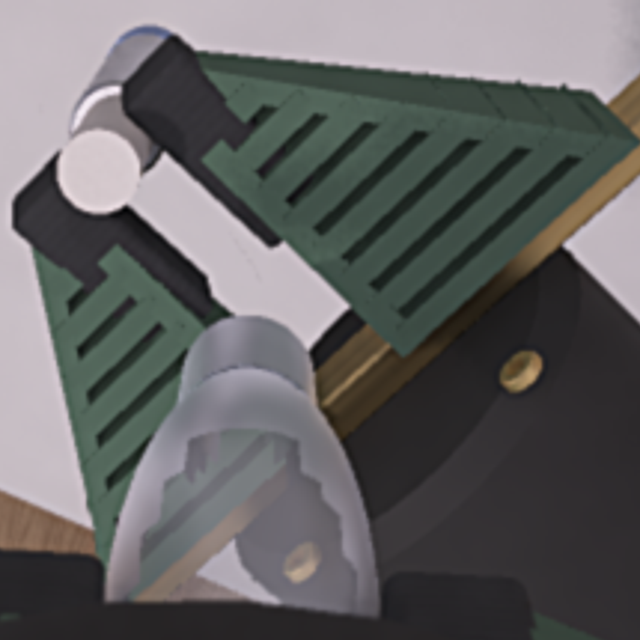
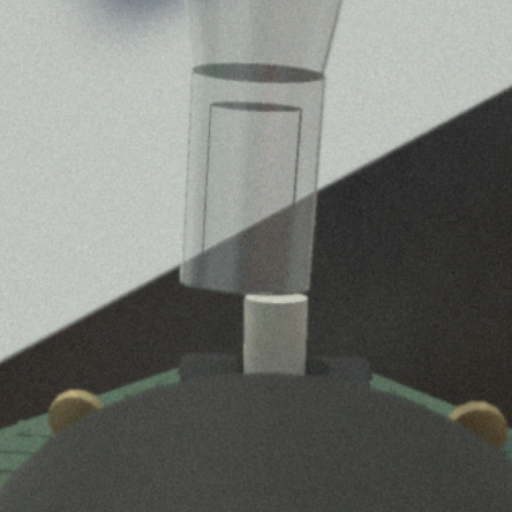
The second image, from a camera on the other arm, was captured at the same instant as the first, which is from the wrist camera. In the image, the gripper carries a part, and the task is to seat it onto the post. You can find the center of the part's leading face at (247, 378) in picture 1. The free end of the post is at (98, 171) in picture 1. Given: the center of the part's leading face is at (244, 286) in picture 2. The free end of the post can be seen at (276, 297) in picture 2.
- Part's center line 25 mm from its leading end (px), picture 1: (245, 443)
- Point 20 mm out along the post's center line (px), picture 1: (79, 212)
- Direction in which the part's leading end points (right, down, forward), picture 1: [0.08, -0.32, 0.94]
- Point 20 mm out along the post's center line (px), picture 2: (279, 156)
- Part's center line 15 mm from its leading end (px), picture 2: (253, 148)
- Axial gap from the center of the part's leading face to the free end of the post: 5.9 mm
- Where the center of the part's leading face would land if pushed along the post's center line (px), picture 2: (243, 337)
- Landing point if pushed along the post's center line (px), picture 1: (248, 362)
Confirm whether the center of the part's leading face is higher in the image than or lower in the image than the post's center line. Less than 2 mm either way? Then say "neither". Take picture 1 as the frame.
Lower
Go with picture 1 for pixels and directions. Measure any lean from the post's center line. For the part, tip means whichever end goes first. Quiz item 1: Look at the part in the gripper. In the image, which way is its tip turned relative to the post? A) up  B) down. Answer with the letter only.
B
